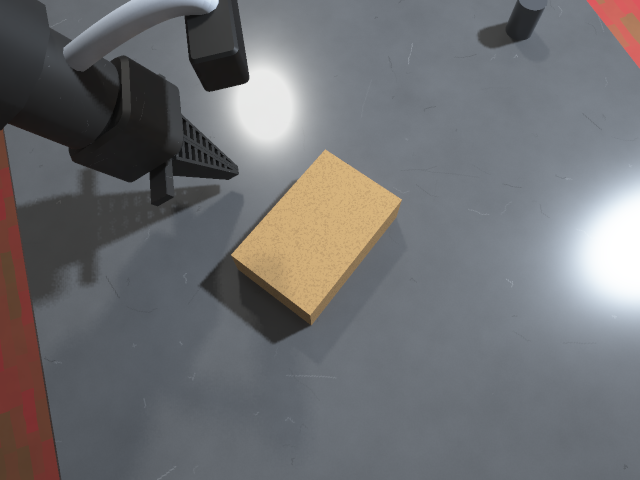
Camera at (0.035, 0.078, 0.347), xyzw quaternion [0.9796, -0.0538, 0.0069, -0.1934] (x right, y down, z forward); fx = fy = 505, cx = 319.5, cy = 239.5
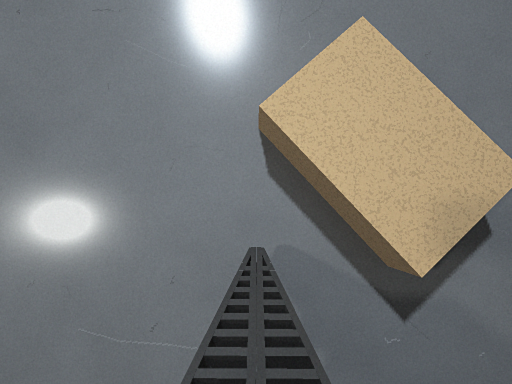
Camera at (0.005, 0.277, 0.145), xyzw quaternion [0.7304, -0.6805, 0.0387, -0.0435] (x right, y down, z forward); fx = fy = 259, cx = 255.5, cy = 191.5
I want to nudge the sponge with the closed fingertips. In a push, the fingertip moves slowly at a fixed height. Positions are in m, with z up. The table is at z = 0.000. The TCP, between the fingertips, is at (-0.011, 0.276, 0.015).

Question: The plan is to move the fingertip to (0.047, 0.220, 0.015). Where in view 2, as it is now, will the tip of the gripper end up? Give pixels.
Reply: (372, 148)

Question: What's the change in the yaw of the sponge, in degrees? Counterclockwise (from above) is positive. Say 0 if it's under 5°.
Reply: 0
